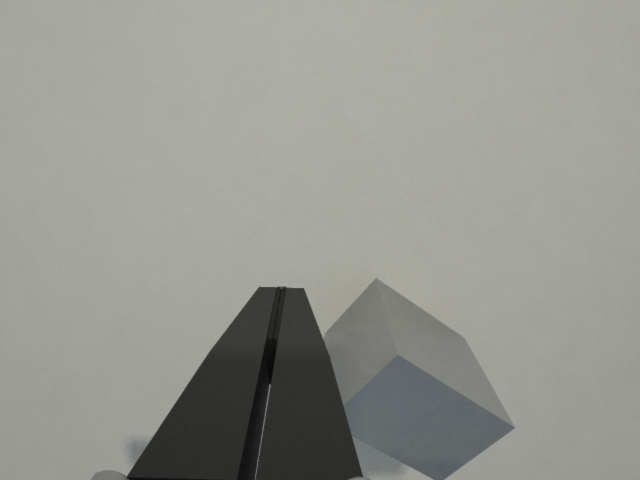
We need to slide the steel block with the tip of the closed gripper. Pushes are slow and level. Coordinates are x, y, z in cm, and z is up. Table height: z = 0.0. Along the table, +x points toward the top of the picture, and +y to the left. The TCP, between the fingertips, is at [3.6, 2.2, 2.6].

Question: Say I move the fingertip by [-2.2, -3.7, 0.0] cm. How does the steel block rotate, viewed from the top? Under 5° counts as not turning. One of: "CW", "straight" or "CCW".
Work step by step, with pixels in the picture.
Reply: The push goes from [282, 307] to [395, 361].
In the picture, it goes mostly right.
The center of mass is at [405, 373]. Projected to the push's height, it's at [409, 384].
The push's line passes above the center of mass.
Pushing right, above the center of mass, turns it clockwise.
Answer: CW

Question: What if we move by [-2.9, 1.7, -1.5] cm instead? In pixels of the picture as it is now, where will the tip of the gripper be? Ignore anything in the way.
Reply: [244, 347]

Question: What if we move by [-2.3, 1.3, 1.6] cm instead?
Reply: [236, 404]

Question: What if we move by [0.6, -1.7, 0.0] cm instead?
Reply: [336, 290]

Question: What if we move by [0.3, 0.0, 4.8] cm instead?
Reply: [255, 443]

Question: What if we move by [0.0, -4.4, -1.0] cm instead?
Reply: [415, 291]
